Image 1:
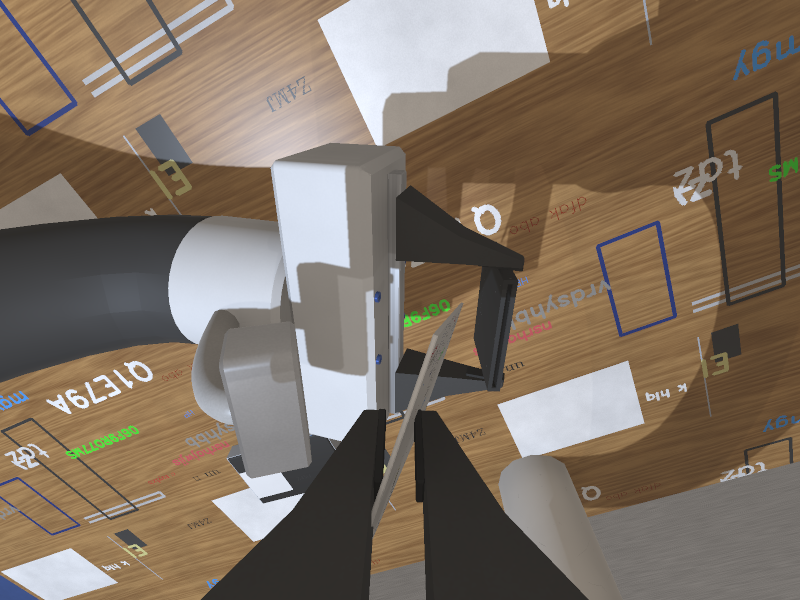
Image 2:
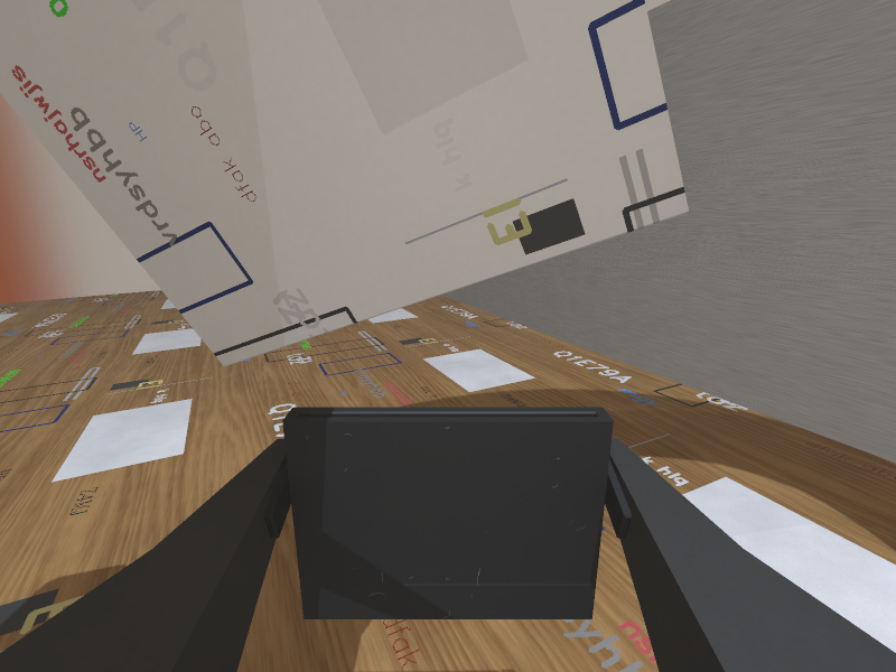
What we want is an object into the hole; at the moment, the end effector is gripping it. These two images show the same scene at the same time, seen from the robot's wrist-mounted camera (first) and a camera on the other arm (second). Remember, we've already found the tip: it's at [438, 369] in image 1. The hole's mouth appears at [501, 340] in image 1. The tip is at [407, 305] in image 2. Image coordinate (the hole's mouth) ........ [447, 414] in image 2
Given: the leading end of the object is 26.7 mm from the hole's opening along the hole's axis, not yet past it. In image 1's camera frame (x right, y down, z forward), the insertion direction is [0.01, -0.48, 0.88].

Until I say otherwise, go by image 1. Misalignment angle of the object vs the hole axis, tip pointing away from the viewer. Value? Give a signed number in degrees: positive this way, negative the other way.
27
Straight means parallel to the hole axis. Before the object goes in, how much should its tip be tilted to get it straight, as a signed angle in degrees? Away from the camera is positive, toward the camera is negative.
-27°
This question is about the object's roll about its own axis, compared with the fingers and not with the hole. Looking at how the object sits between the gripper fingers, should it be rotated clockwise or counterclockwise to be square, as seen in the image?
Counterclockwise
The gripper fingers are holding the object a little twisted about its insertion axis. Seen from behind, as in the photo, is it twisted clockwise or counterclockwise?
Clockwise
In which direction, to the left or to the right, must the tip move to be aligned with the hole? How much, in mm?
27.6 mm right
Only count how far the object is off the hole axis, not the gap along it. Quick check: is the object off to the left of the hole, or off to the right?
It's off to the left.
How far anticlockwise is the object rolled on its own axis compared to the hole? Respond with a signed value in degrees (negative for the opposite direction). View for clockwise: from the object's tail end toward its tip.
-15
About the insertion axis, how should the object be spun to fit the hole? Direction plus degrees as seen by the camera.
CCW 15°
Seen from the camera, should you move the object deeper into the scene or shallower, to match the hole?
Deeper
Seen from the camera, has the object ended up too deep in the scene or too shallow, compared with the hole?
Too shallow
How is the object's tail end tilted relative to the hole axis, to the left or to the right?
Left
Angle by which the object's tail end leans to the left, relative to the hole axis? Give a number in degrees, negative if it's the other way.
4
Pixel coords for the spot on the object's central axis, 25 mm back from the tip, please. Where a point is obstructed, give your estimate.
[430, 387]
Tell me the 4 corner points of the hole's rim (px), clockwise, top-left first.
[508, 285], [512, 286], [496, 387], [492, 387]
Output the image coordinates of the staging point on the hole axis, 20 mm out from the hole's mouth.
[512, 368]
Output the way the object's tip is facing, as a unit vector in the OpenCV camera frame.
[0.20, -0.06, 0.98]
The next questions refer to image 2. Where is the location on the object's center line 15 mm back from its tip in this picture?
[331, 167]
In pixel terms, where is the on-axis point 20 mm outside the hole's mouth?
[447, 307]
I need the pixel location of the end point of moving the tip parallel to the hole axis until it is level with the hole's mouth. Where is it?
[412, 522]
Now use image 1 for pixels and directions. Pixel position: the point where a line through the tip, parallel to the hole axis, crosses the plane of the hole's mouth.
[434, 331]
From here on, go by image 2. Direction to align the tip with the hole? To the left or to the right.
Right
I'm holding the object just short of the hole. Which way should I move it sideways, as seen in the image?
Right.
